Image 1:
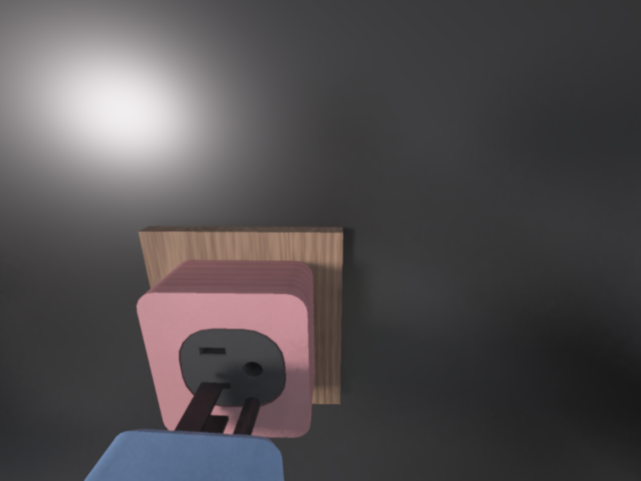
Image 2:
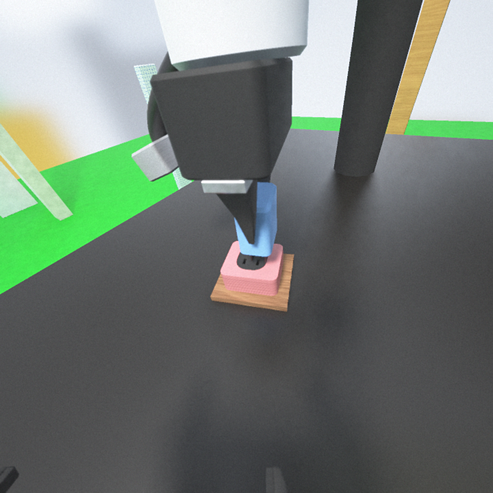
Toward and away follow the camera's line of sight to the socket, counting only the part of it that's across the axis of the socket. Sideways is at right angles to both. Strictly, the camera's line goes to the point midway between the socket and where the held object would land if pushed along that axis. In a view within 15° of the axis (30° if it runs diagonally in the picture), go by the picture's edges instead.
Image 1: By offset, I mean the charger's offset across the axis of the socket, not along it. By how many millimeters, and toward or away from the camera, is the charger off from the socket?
7.2 mm away from the camera.

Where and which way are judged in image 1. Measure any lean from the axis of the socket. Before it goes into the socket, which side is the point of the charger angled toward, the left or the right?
It's angled toward the right.

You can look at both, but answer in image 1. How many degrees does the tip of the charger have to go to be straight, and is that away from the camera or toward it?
3°, away from the camera

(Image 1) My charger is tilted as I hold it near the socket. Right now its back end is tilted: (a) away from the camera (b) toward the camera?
a

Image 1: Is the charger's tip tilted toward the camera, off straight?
Yes.

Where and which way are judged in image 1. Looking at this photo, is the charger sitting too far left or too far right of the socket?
It's sitting too far right.

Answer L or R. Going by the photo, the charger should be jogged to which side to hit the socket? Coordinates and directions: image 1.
L
